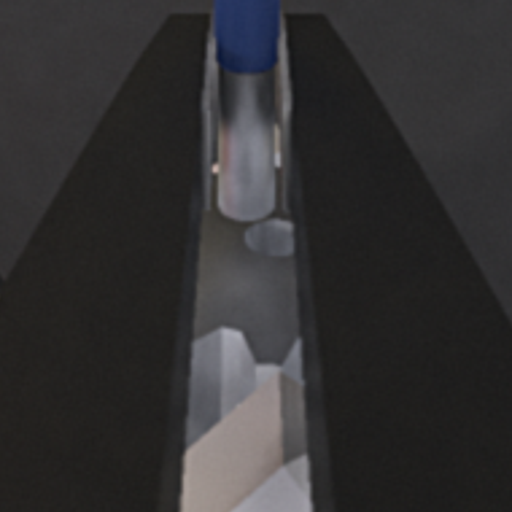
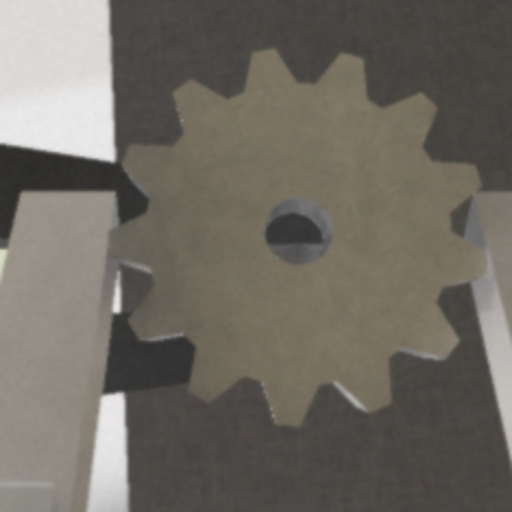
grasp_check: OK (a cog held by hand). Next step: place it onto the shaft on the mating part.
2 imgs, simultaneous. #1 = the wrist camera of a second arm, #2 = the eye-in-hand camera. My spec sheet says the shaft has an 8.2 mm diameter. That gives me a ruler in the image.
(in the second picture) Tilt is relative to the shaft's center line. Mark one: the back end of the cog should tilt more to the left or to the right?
right
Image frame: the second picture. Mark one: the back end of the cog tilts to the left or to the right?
left
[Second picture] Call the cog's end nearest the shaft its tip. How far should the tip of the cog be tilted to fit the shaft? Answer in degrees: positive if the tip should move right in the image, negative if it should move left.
-3°
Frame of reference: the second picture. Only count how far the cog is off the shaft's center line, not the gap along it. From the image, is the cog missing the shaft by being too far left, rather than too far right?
Yes
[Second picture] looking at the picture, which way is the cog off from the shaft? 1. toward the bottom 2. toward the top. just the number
2
